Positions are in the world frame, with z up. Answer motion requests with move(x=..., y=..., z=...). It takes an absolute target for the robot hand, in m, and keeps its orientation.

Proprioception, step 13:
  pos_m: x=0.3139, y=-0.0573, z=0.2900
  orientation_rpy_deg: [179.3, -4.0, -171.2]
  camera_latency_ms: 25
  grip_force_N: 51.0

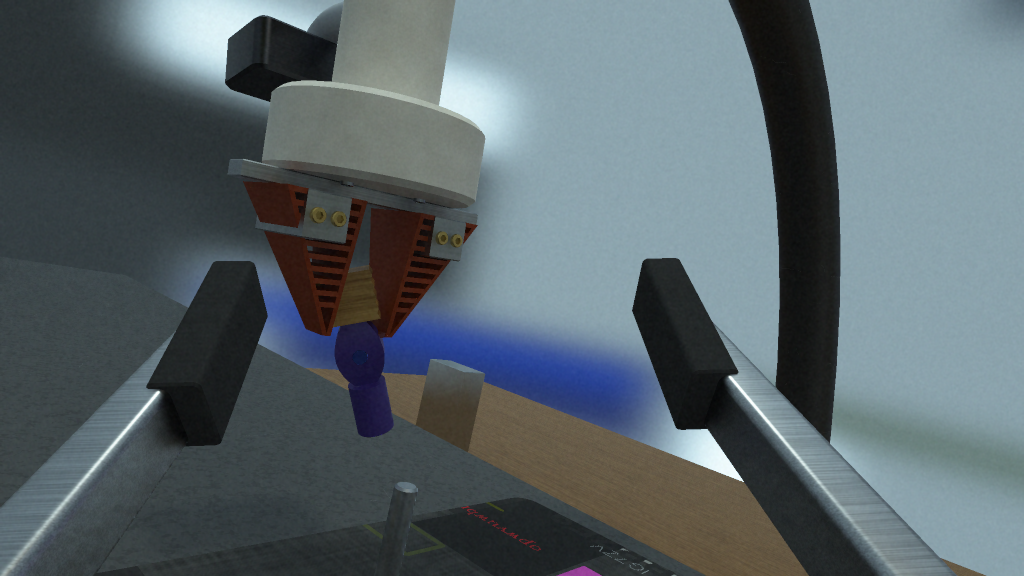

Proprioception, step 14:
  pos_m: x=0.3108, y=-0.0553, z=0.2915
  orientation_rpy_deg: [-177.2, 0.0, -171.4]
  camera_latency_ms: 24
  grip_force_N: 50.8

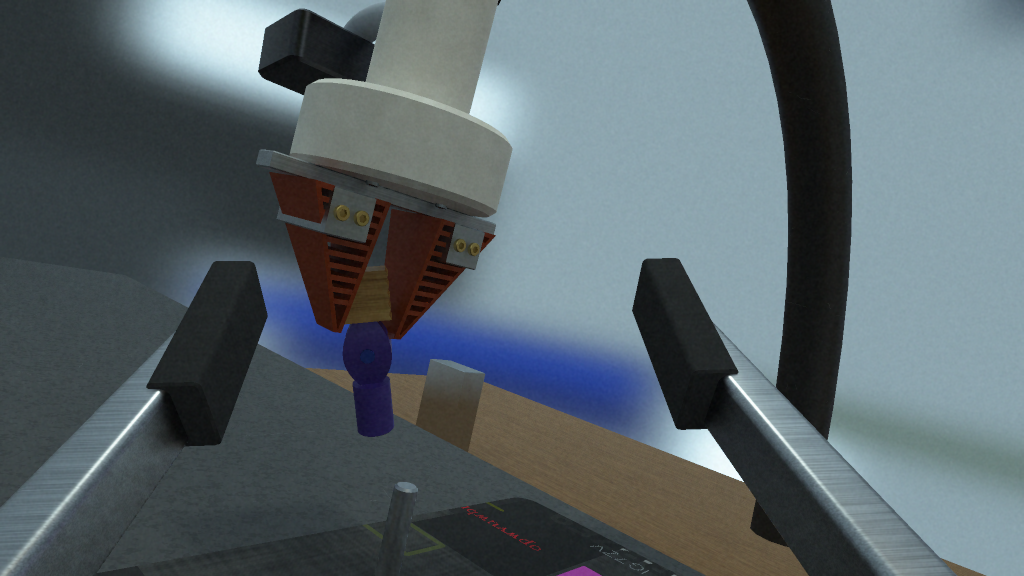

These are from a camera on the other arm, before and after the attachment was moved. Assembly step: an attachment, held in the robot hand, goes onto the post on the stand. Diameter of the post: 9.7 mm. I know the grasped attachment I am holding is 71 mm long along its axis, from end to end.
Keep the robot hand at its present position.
move(x=0.3108, y=-0.0553, z=0.2915)

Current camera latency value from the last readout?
24 ms

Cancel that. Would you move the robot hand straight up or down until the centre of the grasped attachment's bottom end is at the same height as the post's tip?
move(x=0.3108, y=-0.0553, z=0.2773)
